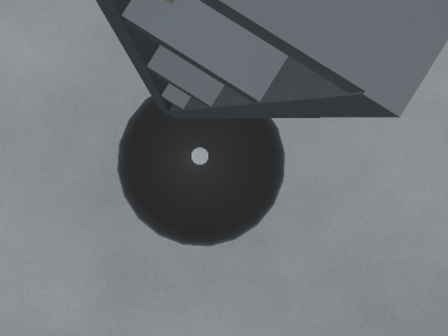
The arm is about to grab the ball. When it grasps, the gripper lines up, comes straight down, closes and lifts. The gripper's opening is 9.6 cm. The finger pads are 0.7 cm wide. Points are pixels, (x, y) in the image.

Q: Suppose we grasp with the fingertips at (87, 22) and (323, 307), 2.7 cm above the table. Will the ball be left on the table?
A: No
